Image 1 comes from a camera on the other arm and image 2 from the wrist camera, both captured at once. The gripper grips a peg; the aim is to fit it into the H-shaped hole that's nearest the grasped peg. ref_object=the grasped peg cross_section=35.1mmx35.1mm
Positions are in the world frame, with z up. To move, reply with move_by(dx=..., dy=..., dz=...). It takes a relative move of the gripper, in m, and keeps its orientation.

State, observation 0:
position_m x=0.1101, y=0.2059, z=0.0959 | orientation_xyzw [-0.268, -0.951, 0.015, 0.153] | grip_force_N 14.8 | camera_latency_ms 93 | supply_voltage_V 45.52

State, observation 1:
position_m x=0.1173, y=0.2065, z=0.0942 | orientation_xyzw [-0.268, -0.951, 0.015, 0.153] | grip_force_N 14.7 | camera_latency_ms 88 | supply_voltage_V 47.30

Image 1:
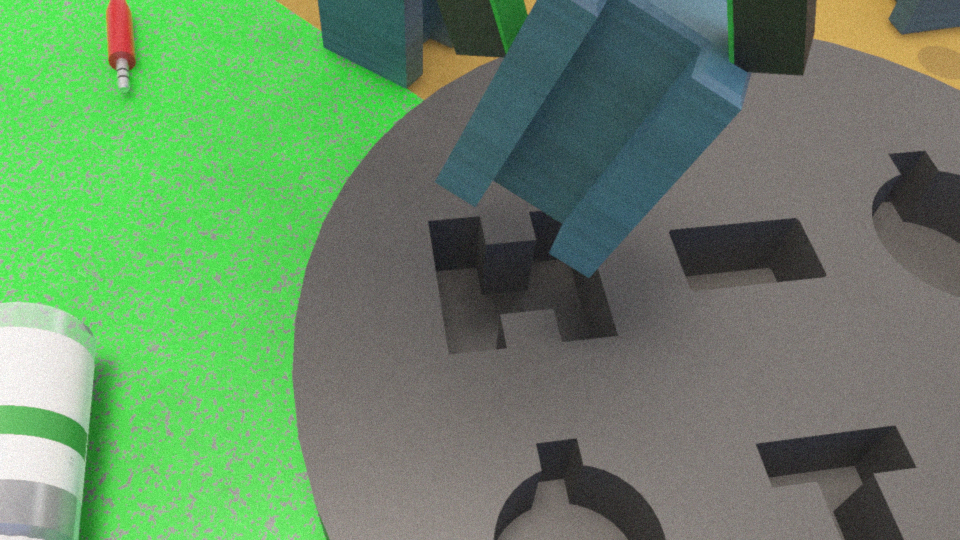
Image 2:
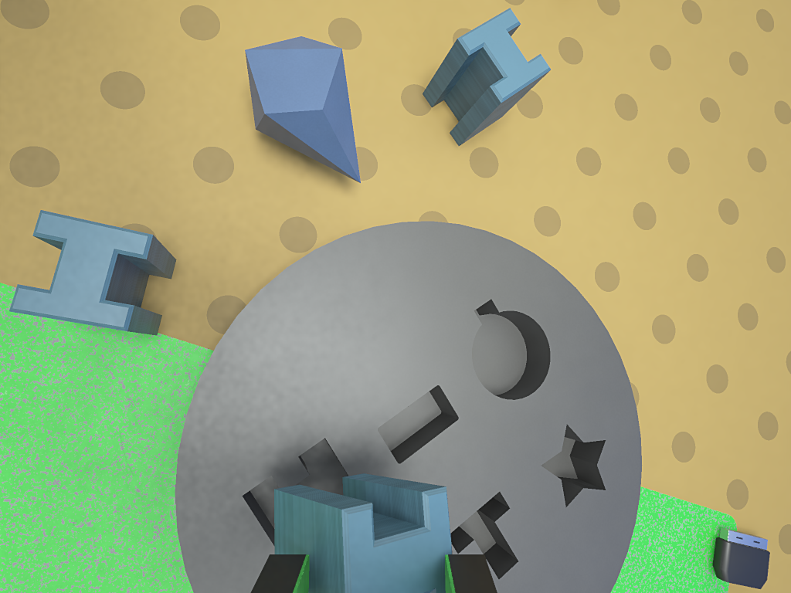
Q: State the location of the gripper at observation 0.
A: x=0.1101, y=0.2059, z=0.0959
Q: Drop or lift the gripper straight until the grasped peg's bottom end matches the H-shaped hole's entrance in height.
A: move_by(dx=0.0000, dy=0.0000, dz=-0.0332)
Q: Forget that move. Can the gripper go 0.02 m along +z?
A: move_by(dx=0.0000, dy=0.0000, dz=0.0200)
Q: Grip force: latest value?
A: 14.7 N
